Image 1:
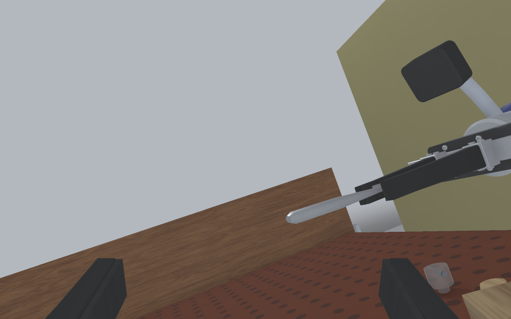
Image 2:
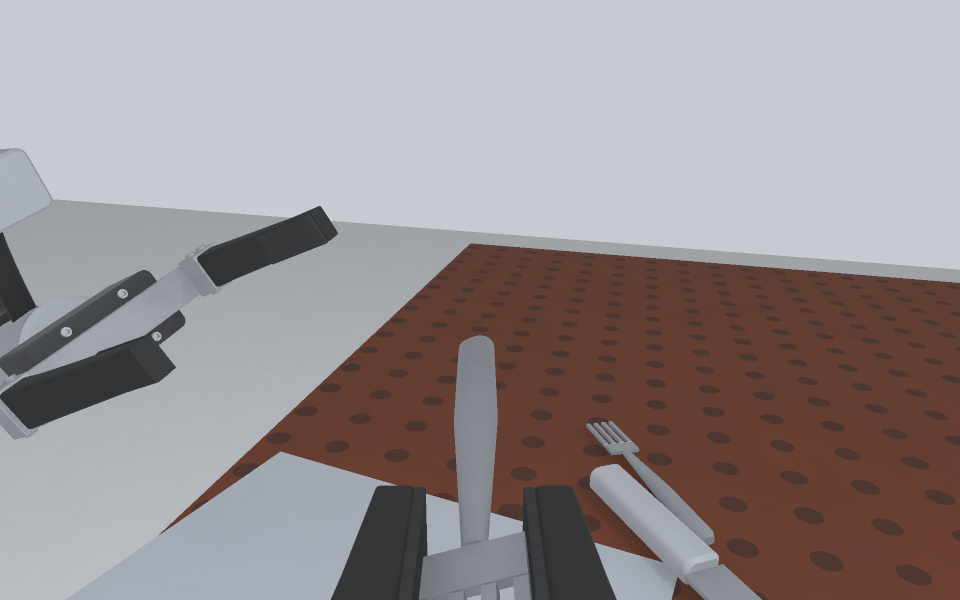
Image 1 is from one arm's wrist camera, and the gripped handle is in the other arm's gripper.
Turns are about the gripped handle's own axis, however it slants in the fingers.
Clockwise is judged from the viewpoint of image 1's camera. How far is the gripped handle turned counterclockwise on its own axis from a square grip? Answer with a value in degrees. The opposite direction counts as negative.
-17
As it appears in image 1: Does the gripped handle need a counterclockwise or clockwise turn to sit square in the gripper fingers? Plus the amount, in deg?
counterclockwise, 17 deg
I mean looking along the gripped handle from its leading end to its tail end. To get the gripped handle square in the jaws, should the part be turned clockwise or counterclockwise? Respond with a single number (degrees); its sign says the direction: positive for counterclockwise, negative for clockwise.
17
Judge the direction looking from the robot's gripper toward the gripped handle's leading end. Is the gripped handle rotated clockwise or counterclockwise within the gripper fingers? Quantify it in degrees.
counterclockwise, 17 deg
